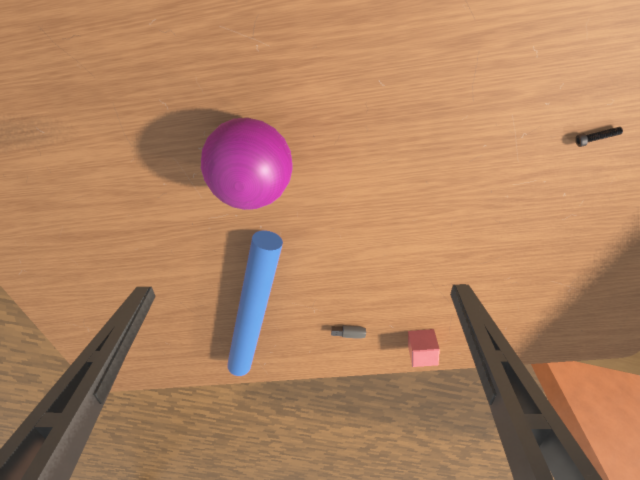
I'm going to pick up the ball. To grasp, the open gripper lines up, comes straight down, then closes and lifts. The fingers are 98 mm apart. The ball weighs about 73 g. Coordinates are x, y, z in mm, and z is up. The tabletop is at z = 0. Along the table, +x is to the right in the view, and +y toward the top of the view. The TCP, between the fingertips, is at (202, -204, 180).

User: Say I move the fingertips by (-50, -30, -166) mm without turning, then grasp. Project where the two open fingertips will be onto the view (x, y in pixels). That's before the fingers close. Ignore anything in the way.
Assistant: (178, 157) and (313, 155)

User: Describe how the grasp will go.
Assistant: It's held firmly, and lifts cleanly.
